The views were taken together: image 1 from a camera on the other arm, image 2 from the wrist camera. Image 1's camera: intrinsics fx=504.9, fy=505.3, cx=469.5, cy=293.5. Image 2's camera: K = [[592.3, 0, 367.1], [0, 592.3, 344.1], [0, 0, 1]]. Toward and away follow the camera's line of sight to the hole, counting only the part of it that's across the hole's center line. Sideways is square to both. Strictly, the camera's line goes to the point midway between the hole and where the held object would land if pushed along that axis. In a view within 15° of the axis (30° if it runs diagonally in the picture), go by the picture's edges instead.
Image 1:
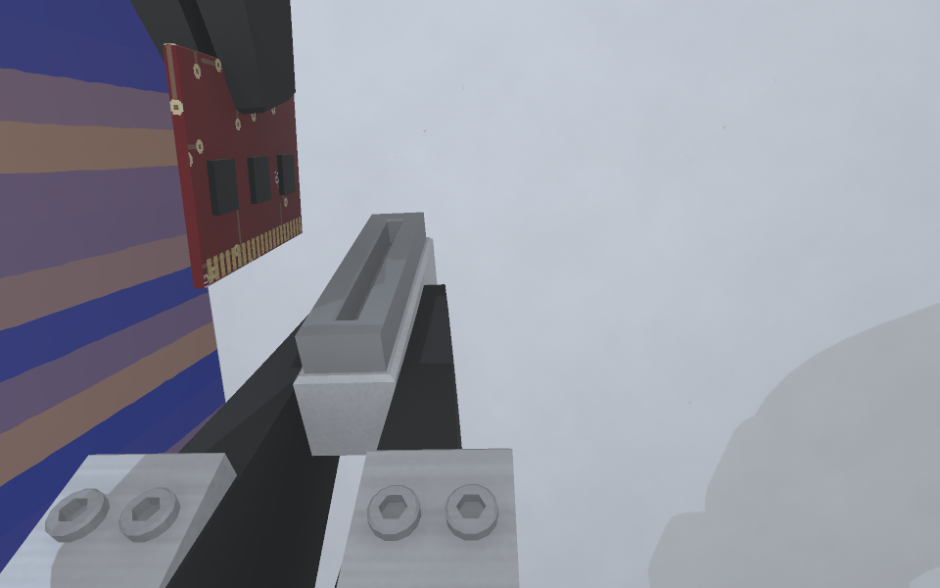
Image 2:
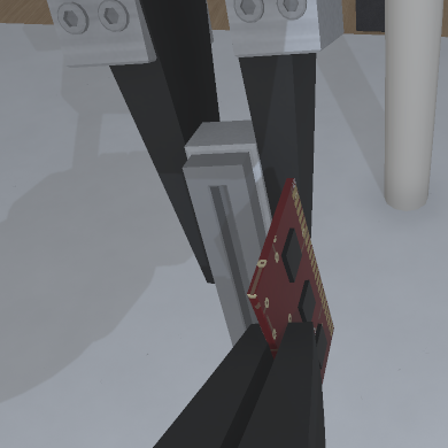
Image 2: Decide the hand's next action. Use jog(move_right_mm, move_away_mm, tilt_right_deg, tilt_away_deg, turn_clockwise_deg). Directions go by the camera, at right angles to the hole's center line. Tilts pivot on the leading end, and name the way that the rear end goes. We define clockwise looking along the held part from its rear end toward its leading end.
jog(-15.1, 14.3, 0, -12, 3)
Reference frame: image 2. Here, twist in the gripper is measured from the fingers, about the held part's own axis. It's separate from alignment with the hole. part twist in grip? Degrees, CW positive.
-3°
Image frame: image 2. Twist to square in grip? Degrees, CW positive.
+3°
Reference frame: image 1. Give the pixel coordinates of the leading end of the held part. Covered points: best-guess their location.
(260, 254)
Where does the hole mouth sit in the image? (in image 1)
(374, 259)
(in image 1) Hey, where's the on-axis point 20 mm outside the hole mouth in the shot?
(359, 158)
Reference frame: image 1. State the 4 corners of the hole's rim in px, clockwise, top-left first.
(387, 219), (401, 219), (356, 318), (334, 319)
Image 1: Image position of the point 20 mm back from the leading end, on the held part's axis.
(251, 143)
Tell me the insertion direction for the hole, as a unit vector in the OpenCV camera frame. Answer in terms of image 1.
[0.05, 0.88, 0.46]
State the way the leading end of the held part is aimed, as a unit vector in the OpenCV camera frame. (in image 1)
[-0.04, 0.96, 0.29]
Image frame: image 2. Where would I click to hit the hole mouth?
(239, 278)
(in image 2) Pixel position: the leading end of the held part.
(313, 262)
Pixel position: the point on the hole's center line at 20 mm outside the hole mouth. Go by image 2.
(219, 329)
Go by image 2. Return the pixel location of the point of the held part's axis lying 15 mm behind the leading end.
(300, 310)
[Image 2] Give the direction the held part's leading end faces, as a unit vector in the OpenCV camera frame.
[0.12, -0.78, 0.62]
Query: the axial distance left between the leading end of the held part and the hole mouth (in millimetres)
5 mm
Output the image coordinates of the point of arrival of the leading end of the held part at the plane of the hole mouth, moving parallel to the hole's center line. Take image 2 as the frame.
(316, 251)
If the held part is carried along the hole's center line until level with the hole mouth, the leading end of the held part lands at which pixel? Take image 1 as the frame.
(266, 277)
